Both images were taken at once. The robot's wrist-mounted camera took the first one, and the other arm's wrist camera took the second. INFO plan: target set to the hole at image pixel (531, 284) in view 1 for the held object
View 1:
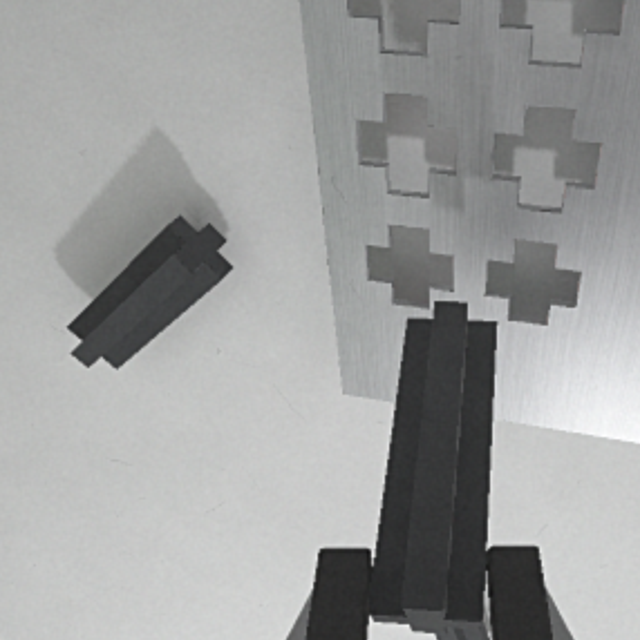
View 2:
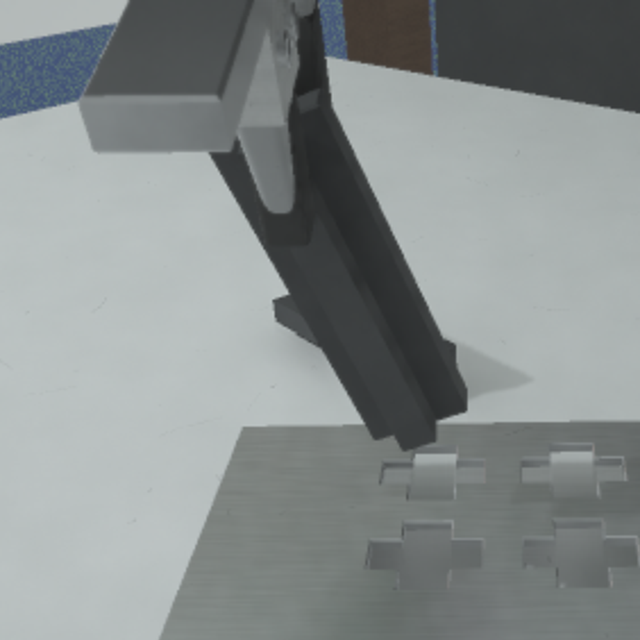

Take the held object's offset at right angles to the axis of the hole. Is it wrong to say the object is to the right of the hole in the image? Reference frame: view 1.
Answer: Yes

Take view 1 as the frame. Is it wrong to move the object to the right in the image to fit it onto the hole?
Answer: No

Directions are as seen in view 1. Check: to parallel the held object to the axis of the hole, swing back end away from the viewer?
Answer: no

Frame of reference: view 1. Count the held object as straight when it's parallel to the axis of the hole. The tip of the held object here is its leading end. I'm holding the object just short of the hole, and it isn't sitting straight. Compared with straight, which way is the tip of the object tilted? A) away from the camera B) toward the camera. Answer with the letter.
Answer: B

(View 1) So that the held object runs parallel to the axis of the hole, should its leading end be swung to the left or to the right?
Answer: right

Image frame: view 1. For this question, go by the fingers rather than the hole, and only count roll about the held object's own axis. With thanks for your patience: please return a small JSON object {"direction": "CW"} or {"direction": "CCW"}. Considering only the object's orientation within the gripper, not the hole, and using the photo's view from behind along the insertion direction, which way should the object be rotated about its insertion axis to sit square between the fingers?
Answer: {"direction": "CW"}

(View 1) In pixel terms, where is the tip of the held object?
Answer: (452,327)

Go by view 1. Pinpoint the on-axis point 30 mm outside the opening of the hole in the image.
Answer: (514,353)

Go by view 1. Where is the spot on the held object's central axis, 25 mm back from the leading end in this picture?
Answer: (444,423)

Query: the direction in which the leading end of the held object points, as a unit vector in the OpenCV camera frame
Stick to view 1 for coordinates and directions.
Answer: [0.07, -0.84, 0.53]

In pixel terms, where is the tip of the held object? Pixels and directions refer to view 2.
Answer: (422,416)

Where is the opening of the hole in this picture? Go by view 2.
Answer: (425,553)

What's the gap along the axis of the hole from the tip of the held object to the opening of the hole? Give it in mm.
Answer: 23.4 mm

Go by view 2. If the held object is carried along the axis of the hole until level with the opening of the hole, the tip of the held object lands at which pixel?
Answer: (428,512)

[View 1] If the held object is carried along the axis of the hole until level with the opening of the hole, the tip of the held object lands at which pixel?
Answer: (472,277)

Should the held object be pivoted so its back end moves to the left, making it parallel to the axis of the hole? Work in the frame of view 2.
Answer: no
